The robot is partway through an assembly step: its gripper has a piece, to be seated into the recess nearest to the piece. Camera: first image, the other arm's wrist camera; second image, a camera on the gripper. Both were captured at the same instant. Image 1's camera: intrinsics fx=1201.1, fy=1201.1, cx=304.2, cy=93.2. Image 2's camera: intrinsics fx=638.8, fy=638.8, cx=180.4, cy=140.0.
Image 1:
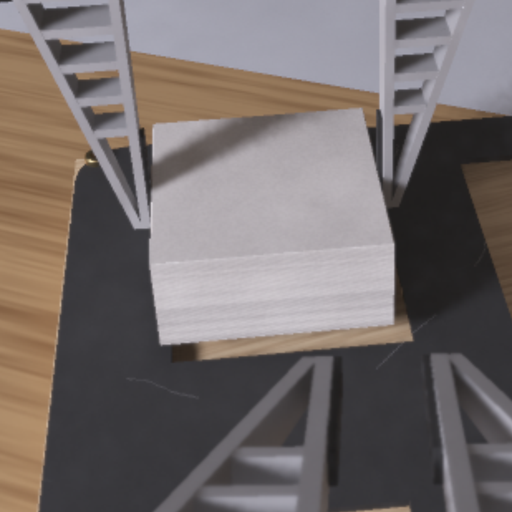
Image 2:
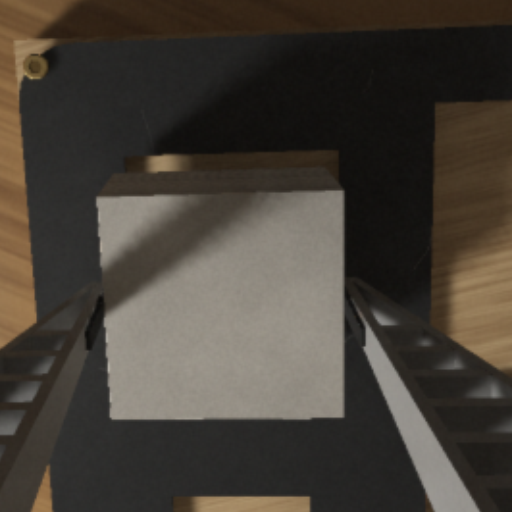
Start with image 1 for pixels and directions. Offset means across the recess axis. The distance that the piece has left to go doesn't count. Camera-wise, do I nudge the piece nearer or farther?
farther

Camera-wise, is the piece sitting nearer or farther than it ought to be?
nearer

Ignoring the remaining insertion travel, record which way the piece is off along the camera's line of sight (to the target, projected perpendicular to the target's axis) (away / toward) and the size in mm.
Toward, 1.7 mm

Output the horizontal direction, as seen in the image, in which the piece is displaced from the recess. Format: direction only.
left
